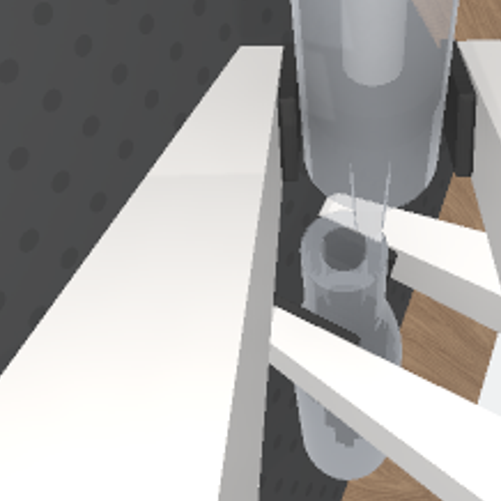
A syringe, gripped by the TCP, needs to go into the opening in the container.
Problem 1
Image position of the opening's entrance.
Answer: (344, 248)

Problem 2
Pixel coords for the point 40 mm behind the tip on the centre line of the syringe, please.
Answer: (373, 31)

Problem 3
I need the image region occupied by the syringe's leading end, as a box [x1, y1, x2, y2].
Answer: [354, 209, 384, 236]

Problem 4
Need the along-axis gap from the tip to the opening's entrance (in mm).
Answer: 7.6 mm

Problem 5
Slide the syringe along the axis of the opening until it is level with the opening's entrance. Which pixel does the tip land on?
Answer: (368, 247)

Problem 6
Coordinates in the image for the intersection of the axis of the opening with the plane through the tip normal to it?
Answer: (343, 223)

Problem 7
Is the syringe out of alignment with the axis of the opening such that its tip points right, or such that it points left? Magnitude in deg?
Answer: 0 degrees

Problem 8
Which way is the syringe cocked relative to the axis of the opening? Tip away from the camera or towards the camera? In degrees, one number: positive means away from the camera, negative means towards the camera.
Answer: 0

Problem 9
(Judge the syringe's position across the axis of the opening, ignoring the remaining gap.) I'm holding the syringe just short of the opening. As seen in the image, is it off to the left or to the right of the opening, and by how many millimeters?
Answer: To the right, 3.6 mm

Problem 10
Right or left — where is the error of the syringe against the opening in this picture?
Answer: Right
